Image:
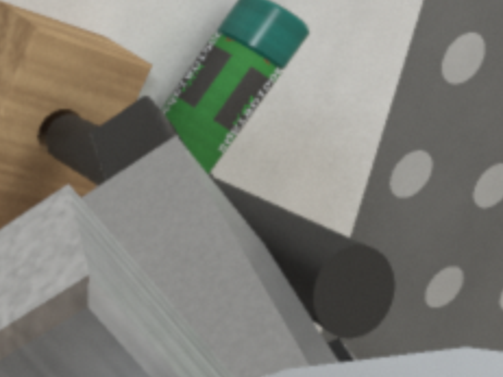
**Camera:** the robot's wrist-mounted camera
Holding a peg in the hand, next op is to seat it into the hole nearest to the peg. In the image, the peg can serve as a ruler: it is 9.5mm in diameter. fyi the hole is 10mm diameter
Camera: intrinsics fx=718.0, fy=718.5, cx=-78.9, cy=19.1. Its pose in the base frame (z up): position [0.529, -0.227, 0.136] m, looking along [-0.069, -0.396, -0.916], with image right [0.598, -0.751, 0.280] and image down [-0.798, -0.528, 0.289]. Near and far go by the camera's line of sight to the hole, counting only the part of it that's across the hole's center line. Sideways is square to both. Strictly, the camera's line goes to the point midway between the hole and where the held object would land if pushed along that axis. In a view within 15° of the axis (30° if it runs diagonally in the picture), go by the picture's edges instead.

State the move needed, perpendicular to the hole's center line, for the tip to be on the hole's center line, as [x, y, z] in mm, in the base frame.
[-0.2, -0.1, 0.0]

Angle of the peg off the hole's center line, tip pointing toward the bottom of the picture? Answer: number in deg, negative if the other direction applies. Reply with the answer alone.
7

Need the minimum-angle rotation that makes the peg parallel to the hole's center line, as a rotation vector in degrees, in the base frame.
[12, -8, 0]

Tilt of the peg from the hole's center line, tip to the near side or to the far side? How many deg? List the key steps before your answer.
Tip at (68, 138)
50 mm back along its center line: (230, 225)
If it were straight, that would be at (248, 308)
The difference has a component of 59.0 px to the near side
At about 5.4 px/mm, that's 59.0 / 5.4 = 10.9 mm
Its tail end leans asin(10.9 / 50) = 13° that way, so its tip points to the far side
Answer: 13° to the far side

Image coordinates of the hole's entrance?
(60, 132)

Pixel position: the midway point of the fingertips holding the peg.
(162, 168)

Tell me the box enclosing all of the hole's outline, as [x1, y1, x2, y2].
[37, 109, 83, 154]

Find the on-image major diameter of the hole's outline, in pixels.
50

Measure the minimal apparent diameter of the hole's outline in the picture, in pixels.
41

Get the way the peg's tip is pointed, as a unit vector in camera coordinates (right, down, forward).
[-0.21, -0.06, 0.98]

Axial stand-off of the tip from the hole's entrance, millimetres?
3.4 mm

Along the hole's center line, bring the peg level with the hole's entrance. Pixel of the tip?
(60, 131)

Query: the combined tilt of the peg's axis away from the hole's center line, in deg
14
